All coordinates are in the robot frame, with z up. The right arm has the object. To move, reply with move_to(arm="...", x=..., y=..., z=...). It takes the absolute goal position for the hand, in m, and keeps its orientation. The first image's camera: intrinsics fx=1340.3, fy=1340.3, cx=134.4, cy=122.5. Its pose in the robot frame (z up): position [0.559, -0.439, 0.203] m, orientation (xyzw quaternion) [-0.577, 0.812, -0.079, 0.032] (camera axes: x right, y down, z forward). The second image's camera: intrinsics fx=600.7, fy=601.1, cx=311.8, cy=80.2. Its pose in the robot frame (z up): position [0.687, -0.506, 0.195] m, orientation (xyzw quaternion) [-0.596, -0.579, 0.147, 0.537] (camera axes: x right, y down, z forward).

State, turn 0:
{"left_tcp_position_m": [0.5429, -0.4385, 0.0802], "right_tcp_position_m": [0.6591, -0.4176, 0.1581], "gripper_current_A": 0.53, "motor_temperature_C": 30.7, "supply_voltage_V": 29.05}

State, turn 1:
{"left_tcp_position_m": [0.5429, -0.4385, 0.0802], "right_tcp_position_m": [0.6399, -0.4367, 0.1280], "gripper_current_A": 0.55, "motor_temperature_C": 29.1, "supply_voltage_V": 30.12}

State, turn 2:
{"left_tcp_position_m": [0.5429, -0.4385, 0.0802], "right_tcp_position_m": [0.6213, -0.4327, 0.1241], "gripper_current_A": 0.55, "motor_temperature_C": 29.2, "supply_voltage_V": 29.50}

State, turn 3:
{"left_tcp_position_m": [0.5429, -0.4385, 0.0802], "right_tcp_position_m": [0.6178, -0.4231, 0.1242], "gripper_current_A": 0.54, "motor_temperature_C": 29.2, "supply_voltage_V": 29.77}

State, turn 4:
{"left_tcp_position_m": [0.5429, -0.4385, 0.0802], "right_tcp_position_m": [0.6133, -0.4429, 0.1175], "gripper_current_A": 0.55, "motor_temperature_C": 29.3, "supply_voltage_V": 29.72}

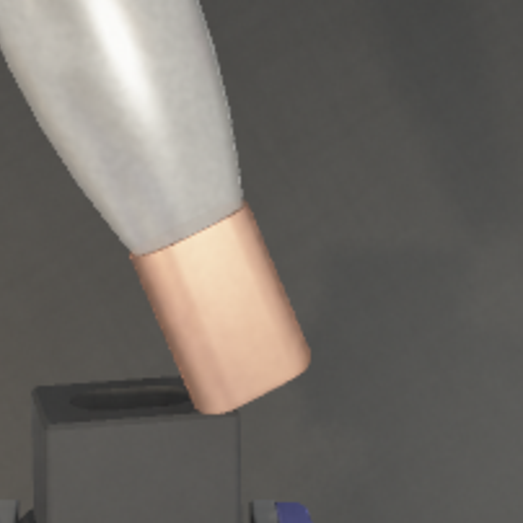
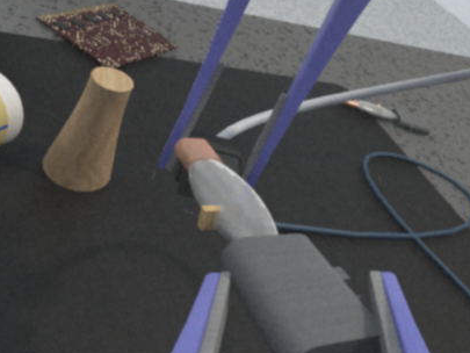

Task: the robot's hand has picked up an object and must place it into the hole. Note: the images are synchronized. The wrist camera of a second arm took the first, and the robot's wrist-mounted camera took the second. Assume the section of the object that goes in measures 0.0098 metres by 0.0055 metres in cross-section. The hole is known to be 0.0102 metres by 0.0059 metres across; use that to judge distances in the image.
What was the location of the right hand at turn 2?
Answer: [0.6213, -0.4327, 0.1241]
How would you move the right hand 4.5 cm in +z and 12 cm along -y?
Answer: move_to(arm="right", x=0.6133, y=-0.5629, z=0.1625)
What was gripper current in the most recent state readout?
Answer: 0.55 A
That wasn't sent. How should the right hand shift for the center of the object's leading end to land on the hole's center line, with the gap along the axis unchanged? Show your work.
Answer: Now at [0.6133, -0.4429, 0.1175]
Move by [0.0050, 0.0079, -0.0092]
x: 0.6133 + 0.0050 = 0.6183
y: -0.4429 + 0.0079 = -0.4350
z: 0.1175 - 0.0092 = 0.1083
Answer: move_to(arm="right", x=0.6183, y=-0.4350, z=0.1083)
